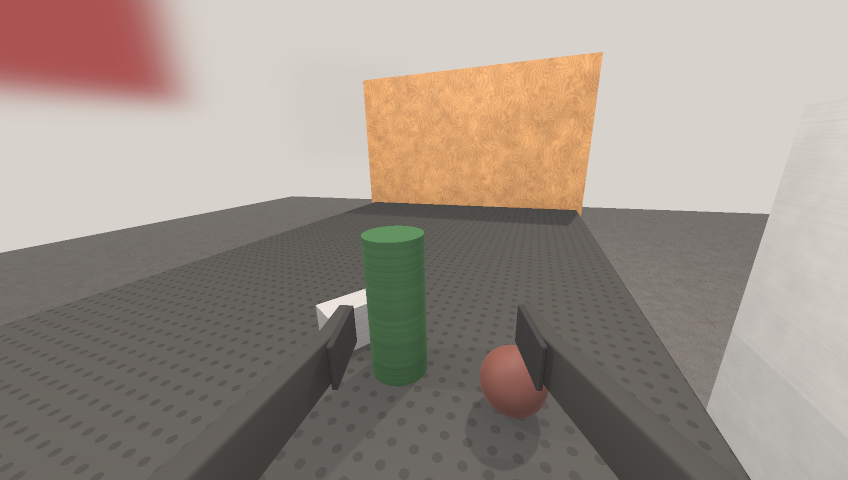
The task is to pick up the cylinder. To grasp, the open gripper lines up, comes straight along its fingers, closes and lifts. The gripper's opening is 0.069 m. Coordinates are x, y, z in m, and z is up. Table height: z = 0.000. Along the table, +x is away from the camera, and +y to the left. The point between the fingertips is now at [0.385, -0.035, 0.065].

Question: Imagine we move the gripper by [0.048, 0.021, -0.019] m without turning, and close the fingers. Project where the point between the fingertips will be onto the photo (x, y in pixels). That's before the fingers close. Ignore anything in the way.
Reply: [397, 307]

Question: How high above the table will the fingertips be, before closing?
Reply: 0.046 m

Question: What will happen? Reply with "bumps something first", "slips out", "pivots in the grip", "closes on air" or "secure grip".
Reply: secure grip
